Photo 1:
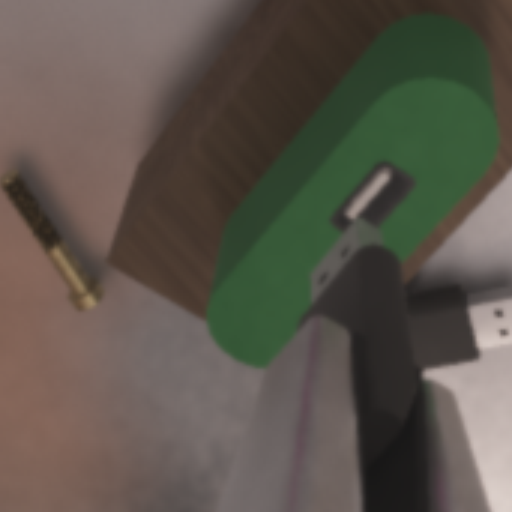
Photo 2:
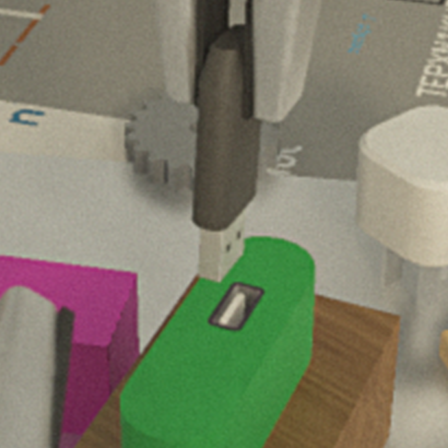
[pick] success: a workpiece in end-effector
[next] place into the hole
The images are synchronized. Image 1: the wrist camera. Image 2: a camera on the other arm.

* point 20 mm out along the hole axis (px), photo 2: (237, 221)
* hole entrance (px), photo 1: (372, 202)
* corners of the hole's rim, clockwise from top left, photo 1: (383, 165), (410, 182), (361, 237), (335, 220)
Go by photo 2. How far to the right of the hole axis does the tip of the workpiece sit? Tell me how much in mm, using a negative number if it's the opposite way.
-3
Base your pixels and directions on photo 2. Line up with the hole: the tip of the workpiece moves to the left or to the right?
right
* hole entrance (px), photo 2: (236, 306)
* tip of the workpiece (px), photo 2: (220, 265)
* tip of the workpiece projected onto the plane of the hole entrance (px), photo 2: (219, 313)
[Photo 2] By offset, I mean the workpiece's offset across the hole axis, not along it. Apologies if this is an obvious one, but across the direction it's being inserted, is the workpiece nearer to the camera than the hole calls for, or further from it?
nearer
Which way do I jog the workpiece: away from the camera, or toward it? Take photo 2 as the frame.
away
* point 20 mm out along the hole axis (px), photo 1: (369, 279)
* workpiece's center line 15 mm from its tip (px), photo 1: (349, 307)
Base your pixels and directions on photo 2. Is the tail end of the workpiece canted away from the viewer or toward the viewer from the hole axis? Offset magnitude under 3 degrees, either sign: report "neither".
away
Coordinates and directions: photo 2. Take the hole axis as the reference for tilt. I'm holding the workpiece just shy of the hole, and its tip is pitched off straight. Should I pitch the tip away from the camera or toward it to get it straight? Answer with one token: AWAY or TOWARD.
AWAY
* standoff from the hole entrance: 12 mm
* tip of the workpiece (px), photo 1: (345, 253)
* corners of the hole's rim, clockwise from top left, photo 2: (236, 284), (260, 291), (236, 328), (211, 322)
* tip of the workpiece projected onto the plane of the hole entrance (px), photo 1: (348, 209)
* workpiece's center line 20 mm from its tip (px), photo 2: (226, 170)
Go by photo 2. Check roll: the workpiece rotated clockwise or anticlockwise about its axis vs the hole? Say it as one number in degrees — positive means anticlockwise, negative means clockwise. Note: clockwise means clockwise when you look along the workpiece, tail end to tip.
0
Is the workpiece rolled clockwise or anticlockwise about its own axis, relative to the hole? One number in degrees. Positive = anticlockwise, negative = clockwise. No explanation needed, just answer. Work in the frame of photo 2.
0
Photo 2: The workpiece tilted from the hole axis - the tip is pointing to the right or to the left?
left
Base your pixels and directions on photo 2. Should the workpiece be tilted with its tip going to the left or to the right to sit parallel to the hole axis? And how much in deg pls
3 degrees right
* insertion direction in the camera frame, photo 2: [0.00, 0.84, 0.54]
